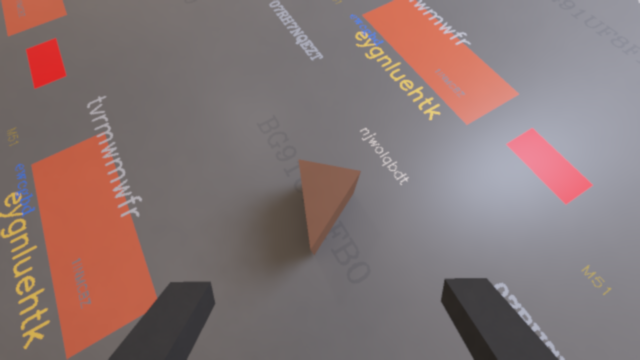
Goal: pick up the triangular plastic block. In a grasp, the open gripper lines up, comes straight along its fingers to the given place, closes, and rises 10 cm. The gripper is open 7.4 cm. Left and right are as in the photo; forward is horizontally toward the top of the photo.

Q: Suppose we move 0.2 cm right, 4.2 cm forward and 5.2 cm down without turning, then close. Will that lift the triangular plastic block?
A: No.

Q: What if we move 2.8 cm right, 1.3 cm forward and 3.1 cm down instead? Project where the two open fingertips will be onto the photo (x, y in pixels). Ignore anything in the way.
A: [307, 254] and [469, 252]

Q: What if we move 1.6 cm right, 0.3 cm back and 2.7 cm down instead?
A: [278, 293] and [453, 291]

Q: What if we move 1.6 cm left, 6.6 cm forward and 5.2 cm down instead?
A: [240, 169] and [359, 166]

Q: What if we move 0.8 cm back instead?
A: [211, 317] and [444, 315]

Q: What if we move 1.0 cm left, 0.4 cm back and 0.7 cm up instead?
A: [169, 305] and [417, 303]

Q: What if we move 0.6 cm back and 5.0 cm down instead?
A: [253, 297] and [400, 295]

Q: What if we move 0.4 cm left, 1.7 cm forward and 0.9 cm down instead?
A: [219, 241] and [411, 238]
